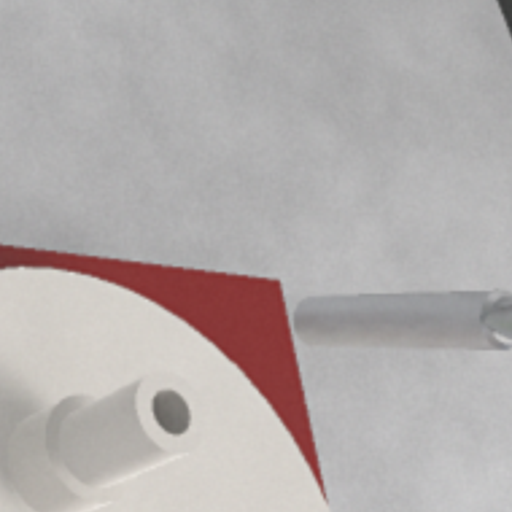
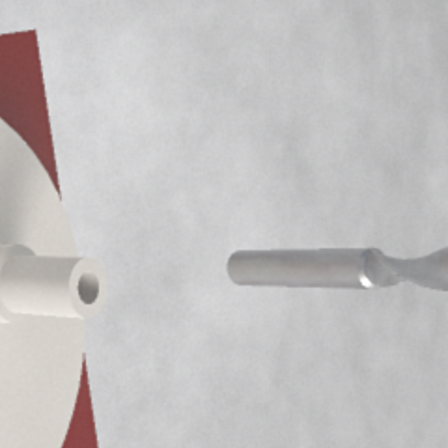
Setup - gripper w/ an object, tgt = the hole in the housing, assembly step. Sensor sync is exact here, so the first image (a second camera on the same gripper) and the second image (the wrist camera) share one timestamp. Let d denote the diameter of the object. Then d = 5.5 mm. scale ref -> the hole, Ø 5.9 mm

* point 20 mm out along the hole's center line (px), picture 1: (281, 361)
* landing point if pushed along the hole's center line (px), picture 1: (142, 401)
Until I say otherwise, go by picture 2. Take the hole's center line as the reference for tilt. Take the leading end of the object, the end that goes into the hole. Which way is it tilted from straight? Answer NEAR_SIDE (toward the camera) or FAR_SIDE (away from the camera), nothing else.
FAR_SIDE
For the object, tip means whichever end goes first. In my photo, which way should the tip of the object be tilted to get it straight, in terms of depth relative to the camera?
Toward the camera
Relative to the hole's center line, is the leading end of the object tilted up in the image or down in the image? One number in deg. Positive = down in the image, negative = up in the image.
1
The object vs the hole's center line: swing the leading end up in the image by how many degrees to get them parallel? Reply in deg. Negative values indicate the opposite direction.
1
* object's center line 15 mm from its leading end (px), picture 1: (407, 320)
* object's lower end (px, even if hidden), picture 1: (311, 321)
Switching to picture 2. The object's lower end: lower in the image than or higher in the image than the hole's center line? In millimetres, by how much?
4 mm higher
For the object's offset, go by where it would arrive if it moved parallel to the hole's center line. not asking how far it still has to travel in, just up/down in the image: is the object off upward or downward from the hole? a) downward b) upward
b
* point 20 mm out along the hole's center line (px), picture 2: (186, 292)
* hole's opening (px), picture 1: (171, 411)
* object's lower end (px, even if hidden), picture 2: (239, 267)
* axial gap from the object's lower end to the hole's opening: 30 mm
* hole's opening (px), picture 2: (88, 287)
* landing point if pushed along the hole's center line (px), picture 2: (89, 263)
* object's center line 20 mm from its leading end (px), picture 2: (331, 268)
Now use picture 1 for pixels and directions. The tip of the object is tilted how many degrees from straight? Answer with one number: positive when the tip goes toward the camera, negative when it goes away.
-13°
